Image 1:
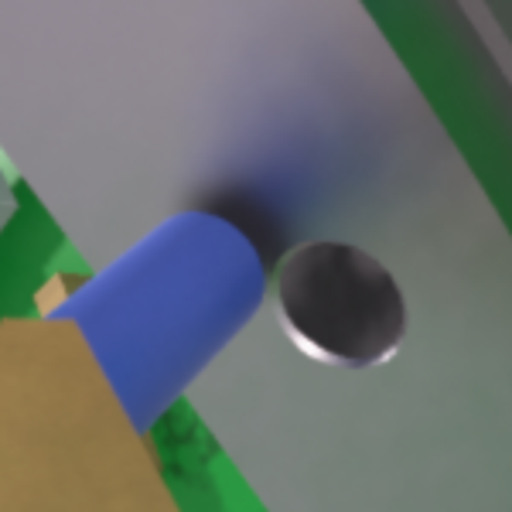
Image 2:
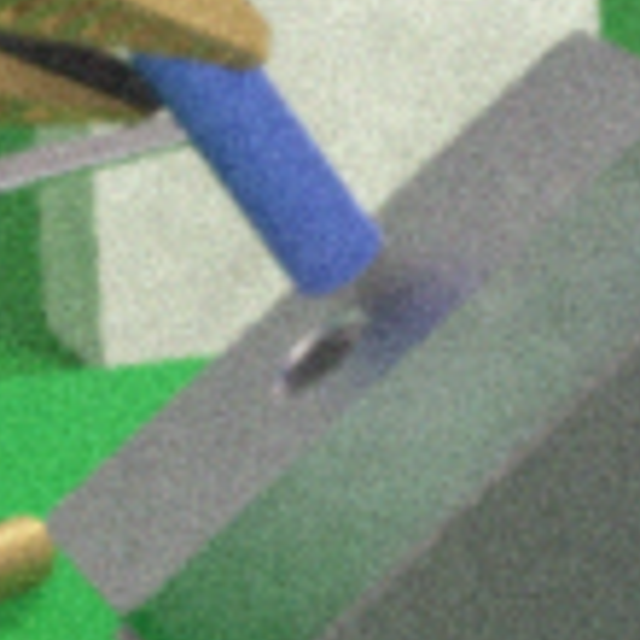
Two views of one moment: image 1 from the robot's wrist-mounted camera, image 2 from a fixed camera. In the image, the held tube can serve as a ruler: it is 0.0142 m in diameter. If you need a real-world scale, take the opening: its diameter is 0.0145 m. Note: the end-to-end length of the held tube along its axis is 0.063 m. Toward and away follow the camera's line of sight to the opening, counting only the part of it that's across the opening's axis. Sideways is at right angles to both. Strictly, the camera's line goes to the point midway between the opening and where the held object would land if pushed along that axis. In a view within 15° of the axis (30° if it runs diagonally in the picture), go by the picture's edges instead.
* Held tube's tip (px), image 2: [339, 262]
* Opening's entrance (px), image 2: [319, 354]
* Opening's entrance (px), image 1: [337, 305]

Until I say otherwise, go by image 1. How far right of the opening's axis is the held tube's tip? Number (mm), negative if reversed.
-13

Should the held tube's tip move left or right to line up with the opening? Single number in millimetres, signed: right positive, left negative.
13
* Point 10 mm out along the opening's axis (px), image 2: [274, 301]
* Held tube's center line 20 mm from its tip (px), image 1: [112, 358]
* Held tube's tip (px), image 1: [204, 272]
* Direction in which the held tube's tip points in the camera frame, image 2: [0.55, 0.79, 0.29]
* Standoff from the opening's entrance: 4 mm
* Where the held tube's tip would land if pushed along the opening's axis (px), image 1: [221, 253]
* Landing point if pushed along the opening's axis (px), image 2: [358, 285]
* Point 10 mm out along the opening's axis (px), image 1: [302, 355]
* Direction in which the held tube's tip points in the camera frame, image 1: [0.53, -0.50, 0.69]

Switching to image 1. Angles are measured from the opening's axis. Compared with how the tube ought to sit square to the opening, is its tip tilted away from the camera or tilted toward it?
Away from the camera
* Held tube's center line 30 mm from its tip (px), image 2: [220, 96]

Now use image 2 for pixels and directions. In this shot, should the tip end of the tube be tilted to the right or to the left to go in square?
It should be tilted to the right.

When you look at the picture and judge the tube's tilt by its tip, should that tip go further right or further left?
The tip should go further right.
